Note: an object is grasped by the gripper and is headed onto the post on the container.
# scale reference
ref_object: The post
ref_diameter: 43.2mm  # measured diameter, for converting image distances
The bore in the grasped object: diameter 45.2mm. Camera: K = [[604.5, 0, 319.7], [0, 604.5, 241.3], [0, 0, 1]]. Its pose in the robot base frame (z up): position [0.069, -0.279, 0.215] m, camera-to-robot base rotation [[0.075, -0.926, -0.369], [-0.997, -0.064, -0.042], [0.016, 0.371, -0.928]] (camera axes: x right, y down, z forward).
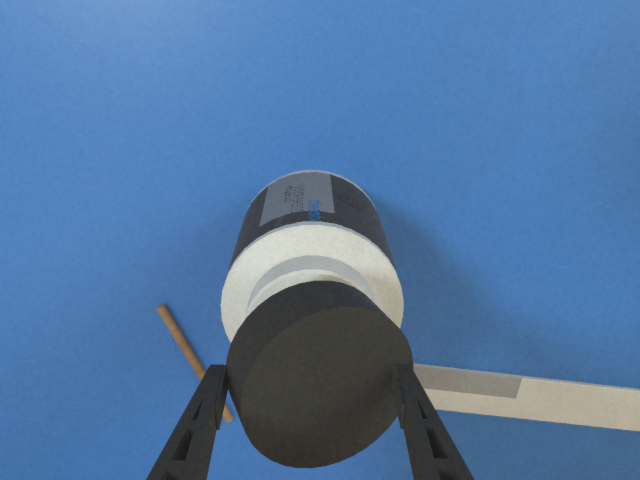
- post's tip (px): [312, 333]
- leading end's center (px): [309, 357]
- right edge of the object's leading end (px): [385, 342]
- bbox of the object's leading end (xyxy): [226, 279, 385, 429]
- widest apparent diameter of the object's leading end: 171 px
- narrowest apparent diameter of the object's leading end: 136 px
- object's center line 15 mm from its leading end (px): [328, 386]
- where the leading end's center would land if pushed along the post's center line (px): [309, 334]
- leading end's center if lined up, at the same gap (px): [312, 357]
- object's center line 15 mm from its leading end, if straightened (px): [309, 388]
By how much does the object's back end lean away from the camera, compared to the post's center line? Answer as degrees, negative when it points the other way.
0
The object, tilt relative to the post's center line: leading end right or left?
left
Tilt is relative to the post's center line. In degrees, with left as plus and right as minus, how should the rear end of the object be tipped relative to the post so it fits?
+20°
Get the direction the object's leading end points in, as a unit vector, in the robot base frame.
[-0.03, 0.34, -0.94]
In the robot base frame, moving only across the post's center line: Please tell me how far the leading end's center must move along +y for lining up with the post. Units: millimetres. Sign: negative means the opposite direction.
-1
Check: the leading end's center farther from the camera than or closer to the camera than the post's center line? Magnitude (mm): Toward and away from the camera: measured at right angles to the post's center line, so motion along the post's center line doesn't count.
0 mm
